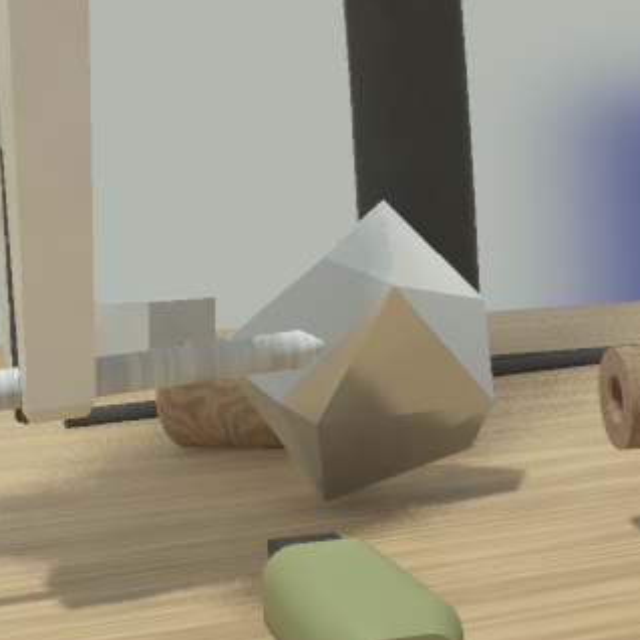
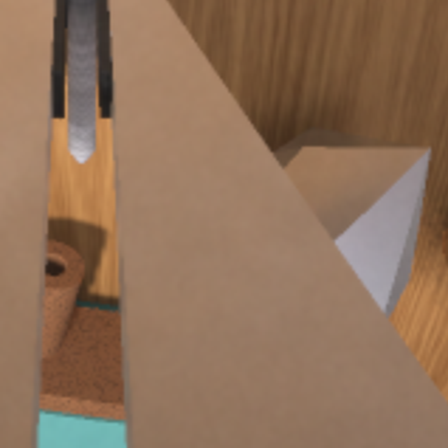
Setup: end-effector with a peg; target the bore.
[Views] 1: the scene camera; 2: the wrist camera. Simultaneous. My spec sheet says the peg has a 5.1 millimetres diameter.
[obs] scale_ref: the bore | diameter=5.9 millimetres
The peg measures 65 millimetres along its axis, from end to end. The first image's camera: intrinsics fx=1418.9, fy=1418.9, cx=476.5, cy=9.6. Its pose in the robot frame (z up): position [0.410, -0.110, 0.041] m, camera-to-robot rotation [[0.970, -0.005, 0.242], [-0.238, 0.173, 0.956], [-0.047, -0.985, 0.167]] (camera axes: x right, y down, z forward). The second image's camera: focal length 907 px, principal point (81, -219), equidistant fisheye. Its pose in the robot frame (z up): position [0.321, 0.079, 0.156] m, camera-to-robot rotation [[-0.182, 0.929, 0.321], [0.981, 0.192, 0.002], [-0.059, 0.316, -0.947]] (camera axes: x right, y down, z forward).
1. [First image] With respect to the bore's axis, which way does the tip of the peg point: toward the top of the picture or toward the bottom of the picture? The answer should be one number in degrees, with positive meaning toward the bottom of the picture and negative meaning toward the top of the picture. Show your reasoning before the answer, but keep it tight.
Tip at (321, 346)
20 mm back along its center line: (179, 365)
If it were straight, that would be at (175, 355)
The difference has a component of 11.3 px toward the bottom of the picture
At about 7.63 px/mm, that's 11.3 / 7.63 = 1.5 mm
Its tail end leans asin(1.5 / 20) = 4° that way, so its tip points toward the top of the picture
Final answer: -4

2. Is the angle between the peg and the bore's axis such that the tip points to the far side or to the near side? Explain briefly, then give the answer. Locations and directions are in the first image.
If it were straight, the peg would be seen about 83° from end-on
It's seen about 72° from end-on
Its tail end leans 83 - 72 = 11° to the near side, so its tip points to the far side
Final answer: far side
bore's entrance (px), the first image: (615, 398)
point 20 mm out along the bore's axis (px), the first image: (482, 408)
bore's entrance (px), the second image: (52, 264)
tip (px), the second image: (81, 160)
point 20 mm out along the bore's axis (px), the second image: (68, 205)
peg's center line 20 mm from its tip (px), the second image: (81, 72)
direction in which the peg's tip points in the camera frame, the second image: [0.00, 0.97, 0.26]
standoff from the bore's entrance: 42.7 mm
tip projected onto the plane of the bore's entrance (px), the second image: (45, 298)
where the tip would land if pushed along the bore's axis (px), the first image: (612, 327)
